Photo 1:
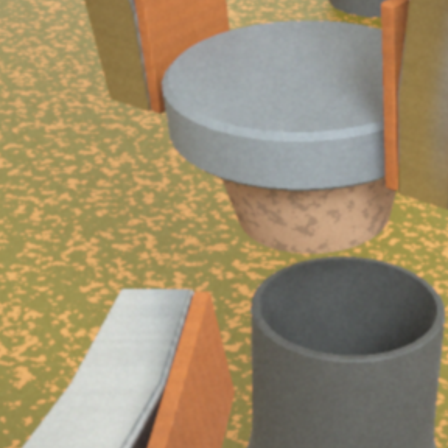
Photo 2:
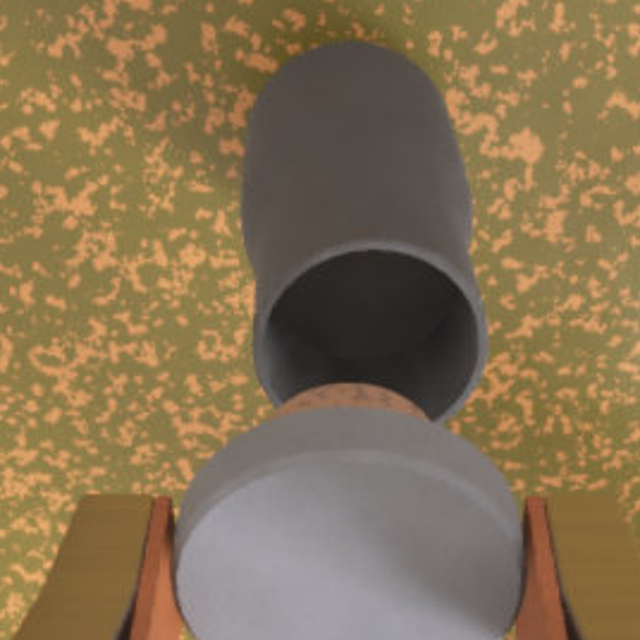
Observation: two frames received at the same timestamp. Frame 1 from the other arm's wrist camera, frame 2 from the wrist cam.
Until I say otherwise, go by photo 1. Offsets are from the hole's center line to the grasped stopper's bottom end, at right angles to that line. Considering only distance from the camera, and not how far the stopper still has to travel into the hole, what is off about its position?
It is too close to the camera
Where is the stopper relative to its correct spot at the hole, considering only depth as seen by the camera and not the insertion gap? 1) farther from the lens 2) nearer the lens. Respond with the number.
2
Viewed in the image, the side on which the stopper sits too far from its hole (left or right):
Left
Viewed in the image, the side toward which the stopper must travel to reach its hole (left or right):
Right
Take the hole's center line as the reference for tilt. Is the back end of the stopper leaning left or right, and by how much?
Left, 4°
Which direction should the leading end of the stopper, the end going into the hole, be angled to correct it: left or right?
left
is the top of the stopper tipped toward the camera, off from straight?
yes
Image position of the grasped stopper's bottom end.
[315, 213]
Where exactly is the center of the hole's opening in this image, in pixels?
[349, 304]
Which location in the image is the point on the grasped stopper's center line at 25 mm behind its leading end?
[306, 79]
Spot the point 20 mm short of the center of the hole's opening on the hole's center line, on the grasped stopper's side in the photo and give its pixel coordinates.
[353, 210]
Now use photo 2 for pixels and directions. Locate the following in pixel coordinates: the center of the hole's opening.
[371, 351]
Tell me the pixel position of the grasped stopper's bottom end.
[348, 459]
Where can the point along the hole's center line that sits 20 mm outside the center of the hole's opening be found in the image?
[379, 425]
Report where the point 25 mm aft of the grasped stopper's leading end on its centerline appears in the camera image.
[348, 585]
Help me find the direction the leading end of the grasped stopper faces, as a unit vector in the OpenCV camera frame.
[0.00, -0.70, 0.71]
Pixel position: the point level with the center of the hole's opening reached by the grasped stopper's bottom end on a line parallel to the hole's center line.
[343, 383]
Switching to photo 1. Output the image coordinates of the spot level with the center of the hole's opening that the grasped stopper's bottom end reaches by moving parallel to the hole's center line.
[313, 309]
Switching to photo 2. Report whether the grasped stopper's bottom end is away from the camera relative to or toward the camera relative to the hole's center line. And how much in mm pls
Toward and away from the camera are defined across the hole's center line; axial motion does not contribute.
Away, 5.2 mm
